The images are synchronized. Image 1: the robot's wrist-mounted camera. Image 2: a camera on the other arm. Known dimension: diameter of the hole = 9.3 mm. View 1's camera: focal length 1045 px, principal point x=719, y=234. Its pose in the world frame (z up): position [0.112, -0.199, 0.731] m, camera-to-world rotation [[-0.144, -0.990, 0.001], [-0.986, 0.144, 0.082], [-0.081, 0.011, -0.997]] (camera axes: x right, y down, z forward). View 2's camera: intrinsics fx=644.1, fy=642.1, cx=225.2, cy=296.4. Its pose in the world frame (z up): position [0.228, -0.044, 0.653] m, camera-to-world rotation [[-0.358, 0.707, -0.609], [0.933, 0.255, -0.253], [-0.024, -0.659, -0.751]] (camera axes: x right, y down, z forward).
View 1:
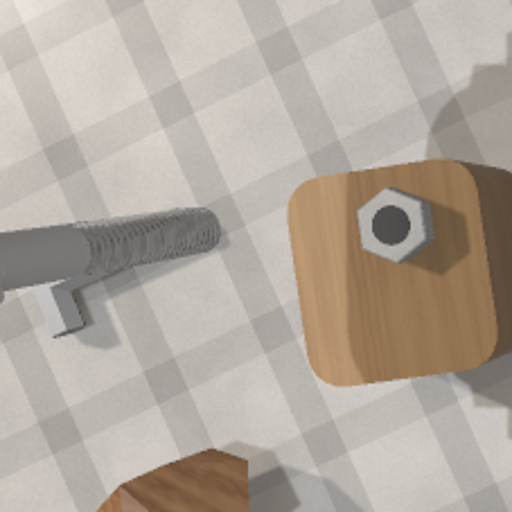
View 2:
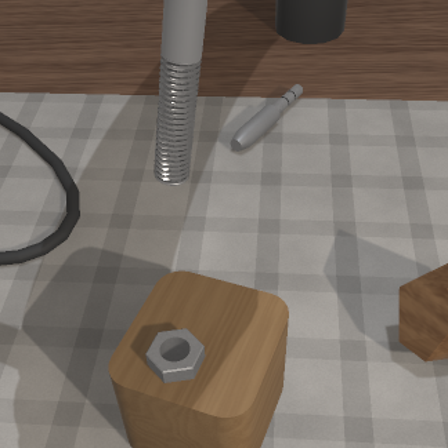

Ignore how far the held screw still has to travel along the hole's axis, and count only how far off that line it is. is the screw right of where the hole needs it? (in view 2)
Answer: yes

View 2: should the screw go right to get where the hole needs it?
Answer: no

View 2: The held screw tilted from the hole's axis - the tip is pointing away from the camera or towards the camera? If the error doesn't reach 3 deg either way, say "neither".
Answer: neither

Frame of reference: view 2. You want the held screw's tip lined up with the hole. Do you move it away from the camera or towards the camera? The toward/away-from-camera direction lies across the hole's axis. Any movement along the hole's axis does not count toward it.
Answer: Away

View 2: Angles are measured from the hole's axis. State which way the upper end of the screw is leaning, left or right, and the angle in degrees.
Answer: Right, 9 degrees

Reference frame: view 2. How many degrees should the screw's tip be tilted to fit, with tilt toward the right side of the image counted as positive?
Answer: 9°
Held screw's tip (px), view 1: x=201, y=229
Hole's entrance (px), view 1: x=391, y=225
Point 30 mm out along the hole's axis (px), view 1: x=332, y=225
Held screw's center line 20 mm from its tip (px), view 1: x=111, y=244
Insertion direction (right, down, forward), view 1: [0.08, -0.01, 1.00]
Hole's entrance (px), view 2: x=174, y=349
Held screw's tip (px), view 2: x=171, y=175
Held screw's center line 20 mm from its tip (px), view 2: x=178, y=94
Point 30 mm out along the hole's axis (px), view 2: x=165, y=282
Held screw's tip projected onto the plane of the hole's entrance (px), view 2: x=191, y=354
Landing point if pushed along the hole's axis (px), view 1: x=368, y=227

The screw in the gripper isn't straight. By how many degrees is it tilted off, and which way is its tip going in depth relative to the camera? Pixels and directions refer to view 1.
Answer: 7°, tip toward the camera

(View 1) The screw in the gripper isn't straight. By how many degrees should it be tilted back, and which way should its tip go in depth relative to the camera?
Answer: 7°, tip away from the camera
